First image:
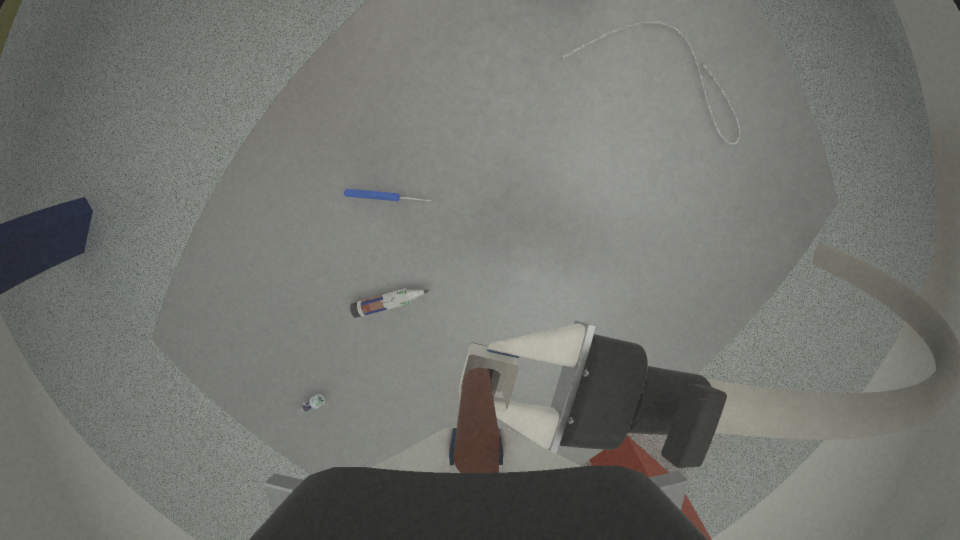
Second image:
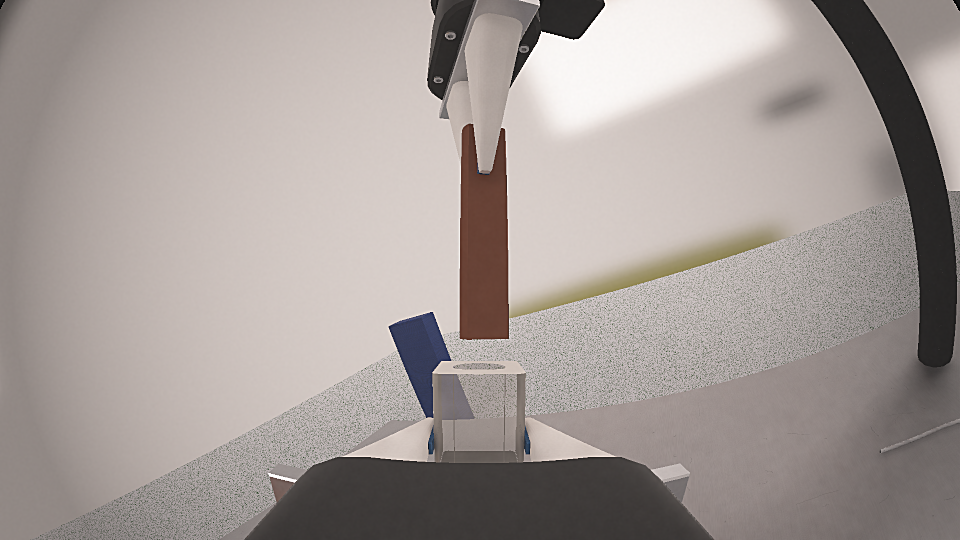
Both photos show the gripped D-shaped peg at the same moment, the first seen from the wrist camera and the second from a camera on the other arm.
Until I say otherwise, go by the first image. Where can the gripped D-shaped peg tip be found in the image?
[479, 383]
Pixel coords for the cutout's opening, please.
[488, 384]
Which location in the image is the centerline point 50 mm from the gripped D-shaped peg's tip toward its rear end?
[480, 416]
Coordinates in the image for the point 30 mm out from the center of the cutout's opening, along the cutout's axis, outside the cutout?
[490, 400]
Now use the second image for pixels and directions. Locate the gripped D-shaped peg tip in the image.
[484, 338]
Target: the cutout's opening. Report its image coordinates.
[479, 366]
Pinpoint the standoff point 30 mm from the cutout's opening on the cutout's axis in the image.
[479, 285]
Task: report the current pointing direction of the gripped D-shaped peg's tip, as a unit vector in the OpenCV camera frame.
[0.00, 0.99, -0.11]
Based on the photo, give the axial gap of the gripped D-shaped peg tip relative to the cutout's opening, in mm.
10.1 mm
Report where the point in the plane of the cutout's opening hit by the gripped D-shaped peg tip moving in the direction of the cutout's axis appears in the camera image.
[484, 364]
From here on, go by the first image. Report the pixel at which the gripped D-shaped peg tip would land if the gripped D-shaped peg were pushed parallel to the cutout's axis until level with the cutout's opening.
[479, 378]
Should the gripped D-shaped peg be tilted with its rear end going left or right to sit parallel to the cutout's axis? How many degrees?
0 degrees
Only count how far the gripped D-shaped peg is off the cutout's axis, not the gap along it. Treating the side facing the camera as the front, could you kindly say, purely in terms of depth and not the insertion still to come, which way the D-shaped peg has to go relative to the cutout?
Toward the back
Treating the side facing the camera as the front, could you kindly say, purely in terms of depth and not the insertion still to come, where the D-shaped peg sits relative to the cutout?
In front of it
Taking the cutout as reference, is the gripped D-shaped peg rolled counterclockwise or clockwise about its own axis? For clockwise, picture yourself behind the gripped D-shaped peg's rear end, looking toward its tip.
Counterclockwise
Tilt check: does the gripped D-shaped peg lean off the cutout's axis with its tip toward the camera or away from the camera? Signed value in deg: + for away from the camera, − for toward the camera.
0
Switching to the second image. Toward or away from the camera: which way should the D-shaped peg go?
Toward the camera
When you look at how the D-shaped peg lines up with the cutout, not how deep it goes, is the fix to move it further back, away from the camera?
No
